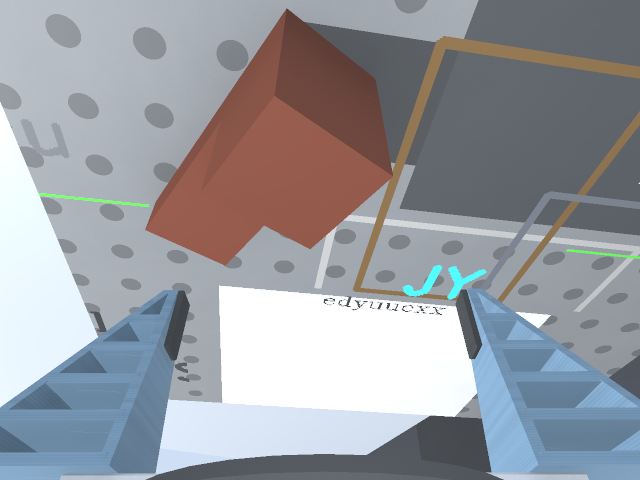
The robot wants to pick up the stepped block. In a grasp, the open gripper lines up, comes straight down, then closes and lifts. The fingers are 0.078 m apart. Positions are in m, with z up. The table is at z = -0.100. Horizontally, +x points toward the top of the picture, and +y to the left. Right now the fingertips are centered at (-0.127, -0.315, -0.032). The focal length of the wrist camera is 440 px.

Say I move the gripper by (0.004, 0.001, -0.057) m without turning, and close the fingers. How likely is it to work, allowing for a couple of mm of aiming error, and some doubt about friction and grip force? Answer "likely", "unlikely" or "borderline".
unlikely
